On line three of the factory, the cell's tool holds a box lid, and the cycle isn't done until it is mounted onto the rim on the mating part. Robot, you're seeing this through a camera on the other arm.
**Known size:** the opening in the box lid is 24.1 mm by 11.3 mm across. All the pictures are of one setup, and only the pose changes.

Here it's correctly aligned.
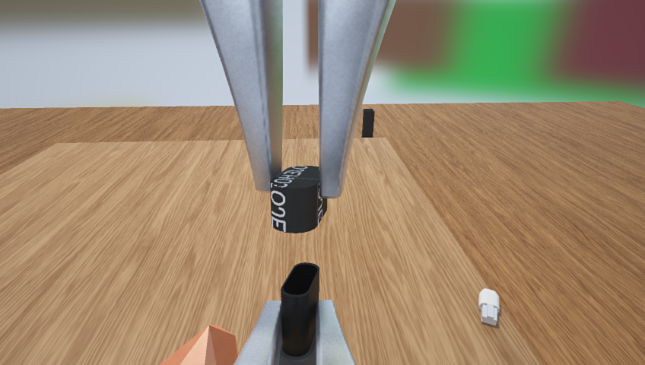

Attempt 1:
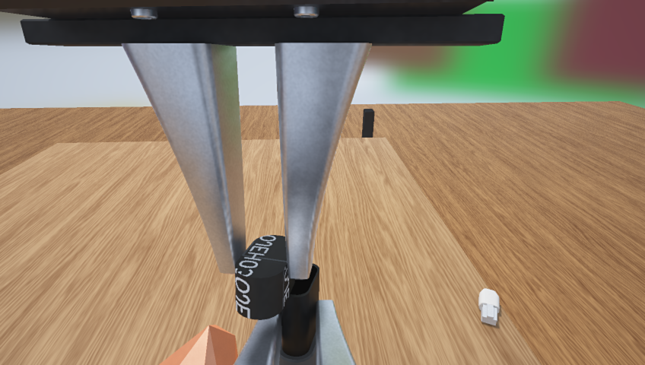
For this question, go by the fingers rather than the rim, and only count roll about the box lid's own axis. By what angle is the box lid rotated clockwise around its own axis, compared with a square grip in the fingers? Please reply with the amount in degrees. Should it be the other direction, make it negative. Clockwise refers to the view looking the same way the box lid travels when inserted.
+3

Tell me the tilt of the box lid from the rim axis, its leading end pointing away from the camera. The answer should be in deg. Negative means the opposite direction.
+1

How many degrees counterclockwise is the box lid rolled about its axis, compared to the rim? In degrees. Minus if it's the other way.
+3

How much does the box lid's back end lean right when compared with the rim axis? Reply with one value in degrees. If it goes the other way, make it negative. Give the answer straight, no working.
+2

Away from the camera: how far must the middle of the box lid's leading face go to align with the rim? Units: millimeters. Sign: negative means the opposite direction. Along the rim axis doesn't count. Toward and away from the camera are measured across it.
+8.3

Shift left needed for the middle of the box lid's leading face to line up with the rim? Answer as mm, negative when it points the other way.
-11.7

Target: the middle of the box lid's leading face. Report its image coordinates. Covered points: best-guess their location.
(267, 292)

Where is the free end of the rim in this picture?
(301, 278)

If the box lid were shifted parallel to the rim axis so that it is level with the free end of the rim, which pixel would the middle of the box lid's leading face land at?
(267, 293)

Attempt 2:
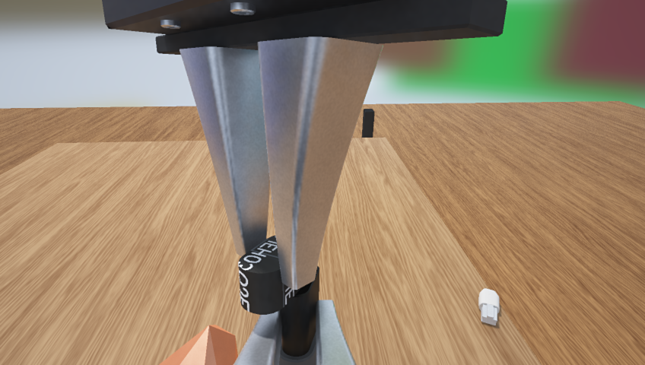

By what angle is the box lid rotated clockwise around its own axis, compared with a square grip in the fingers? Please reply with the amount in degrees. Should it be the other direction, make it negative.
-20

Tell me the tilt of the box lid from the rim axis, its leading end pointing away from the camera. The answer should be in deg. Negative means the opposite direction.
0

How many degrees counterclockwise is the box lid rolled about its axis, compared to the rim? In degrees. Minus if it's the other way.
-12

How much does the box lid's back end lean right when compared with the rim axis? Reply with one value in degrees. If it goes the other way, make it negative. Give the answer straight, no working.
0

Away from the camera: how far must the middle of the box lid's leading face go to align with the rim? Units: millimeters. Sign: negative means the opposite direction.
+6.5

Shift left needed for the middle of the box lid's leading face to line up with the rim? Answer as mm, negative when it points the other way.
-8.9

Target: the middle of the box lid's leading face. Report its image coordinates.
(275, 289)

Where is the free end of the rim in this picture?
(301, 278)

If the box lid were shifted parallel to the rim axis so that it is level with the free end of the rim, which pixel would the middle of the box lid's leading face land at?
(275, 290)

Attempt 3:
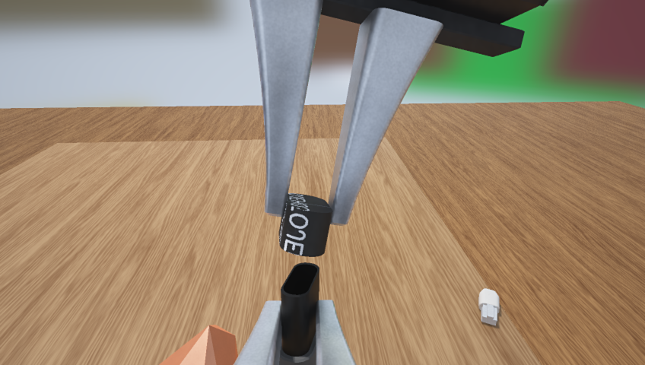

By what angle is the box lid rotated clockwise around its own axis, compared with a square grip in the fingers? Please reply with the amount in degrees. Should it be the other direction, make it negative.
0

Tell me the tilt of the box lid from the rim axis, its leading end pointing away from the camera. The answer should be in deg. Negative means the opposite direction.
-9

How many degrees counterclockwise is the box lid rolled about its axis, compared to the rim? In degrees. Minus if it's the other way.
+20

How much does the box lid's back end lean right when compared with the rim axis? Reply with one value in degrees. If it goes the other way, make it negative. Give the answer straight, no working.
+10

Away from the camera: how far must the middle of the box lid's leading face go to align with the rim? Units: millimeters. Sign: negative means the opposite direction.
+0.2

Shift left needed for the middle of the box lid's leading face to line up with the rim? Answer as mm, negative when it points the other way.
-0.2

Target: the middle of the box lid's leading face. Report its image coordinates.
(300, 242)

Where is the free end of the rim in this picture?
(301, 278)

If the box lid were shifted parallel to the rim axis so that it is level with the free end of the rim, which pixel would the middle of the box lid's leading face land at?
(300, 278)

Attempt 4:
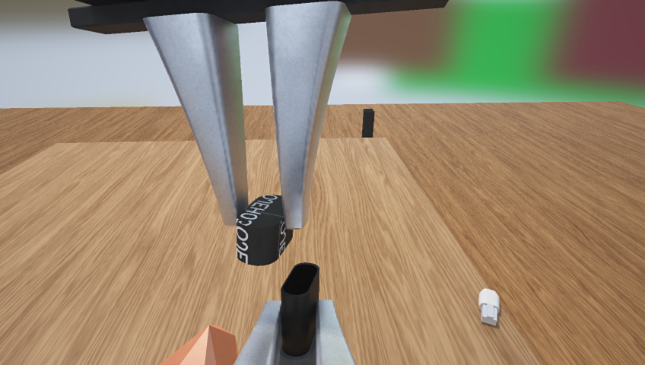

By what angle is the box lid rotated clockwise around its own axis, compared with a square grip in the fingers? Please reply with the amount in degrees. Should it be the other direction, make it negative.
+3

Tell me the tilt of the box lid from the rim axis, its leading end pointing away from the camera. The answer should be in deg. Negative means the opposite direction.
+4

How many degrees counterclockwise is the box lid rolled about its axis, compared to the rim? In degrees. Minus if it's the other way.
-1

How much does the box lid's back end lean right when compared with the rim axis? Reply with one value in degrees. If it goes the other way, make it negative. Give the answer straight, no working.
+4

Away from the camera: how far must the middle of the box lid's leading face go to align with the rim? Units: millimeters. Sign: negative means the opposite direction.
-7.4

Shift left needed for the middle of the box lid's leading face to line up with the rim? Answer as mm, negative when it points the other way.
-12.4

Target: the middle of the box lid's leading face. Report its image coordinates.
(266, 245)

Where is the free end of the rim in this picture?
(301, 278)

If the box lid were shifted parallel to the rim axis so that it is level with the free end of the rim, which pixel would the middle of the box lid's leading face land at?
(266, 269)

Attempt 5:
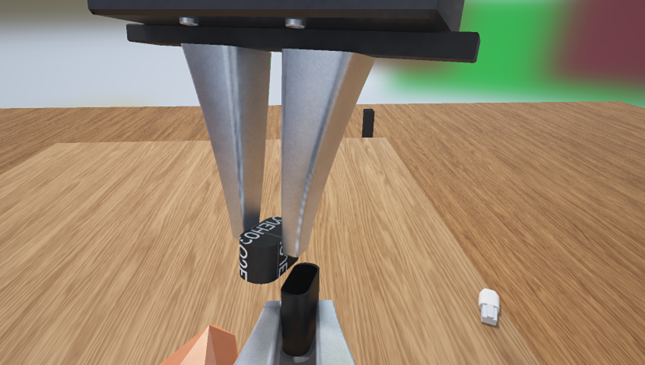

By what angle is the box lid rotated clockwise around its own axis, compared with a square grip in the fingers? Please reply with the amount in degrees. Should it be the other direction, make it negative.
0

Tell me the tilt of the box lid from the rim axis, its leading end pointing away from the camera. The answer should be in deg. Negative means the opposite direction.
+1

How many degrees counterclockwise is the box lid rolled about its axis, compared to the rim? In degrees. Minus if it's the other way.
-12

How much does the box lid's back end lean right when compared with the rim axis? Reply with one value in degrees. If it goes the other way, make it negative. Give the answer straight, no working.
+3

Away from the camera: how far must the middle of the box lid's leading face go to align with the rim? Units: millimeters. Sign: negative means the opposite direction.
-9.4

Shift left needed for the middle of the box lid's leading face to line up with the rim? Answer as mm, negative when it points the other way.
-11.1

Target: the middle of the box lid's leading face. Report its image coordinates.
(270, 264)

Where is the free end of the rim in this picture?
(301, 278)

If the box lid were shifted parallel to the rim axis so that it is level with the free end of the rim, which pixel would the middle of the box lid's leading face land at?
(270, 266)

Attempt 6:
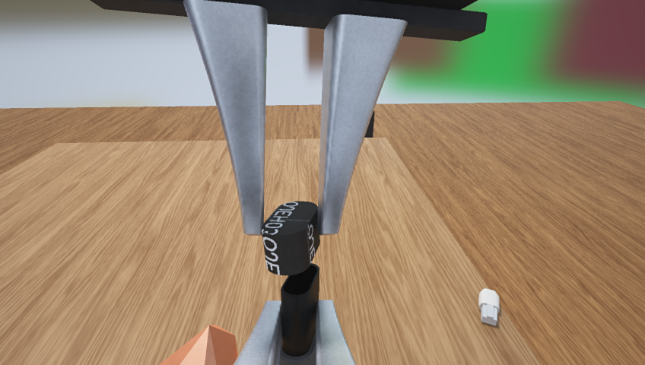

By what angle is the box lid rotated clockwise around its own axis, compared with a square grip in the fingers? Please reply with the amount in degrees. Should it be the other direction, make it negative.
+21

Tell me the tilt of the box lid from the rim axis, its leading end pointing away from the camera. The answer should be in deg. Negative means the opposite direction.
+1

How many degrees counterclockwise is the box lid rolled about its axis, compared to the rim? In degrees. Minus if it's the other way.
0

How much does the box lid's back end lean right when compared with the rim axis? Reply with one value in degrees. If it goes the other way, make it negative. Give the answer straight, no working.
-4

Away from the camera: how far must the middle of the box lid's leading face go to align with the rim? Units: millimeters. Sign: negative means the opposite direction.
-0.7

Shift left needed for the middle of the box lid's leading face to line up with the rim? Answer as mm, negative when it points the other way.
-2.2

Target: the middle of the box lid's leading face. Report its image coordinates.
(294, 253)

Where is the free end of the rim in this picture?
(301, 278)

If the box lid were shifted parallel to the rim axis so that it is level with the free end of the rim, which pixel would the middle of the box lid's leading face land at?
(294, 277)

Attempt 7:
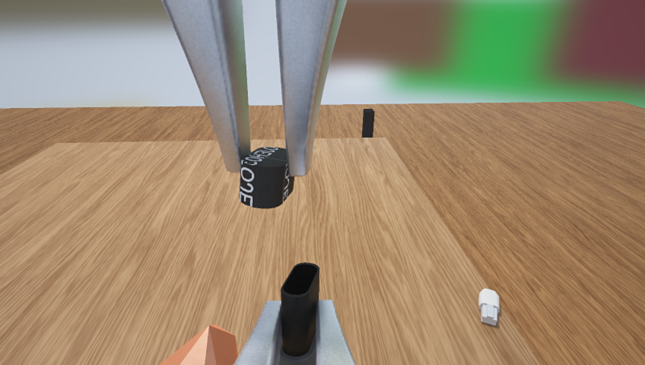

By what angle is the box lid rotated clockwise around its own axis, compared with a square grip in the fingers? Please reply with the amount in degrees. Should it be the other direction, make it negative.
0

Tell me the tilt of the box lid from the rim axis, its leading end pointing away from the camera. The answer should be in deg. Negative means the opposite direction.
+3

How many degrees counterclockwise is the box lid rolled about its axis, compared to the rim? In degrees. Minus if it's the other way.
+3

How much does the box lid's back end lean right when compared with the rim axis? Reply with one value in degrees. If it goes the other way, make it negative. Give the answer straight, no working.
+6

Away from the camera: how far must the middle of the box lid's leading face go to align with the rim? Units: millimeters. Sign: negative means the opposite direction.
-11.3

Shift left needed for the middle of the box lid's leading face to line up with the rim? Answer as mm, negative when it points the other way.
-11.4

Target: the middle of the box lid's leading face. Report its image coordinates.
(267, 194)

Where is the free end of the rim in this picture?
(301, 278)

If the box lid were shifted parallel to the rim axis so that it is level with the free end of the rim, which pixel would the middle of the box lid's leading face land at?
(270, 263)
